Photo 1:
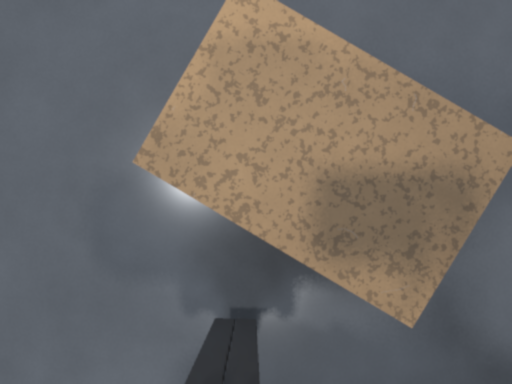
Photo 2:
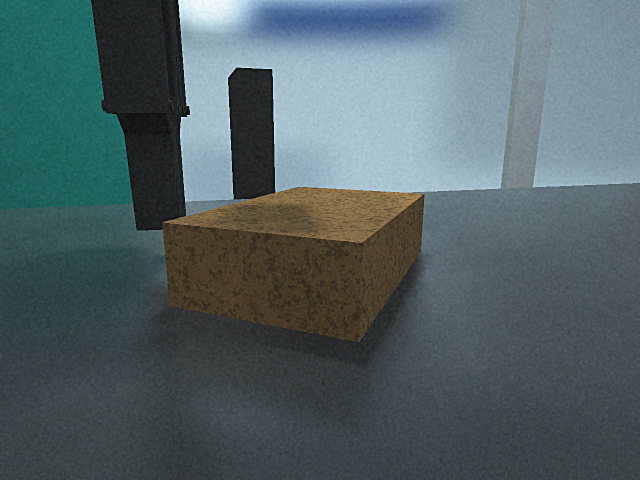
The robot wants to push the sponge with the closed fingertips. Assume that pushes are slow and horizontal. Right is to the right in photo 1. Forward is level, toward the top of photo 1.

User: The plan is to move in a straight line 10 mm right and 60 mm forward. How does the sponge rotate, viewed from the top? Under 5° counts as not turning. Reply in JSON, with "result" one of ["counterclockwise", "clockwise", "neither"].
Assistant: {"result": "clockwise"}

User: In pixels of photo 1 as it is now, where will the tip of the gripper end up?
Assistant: (262, 187)
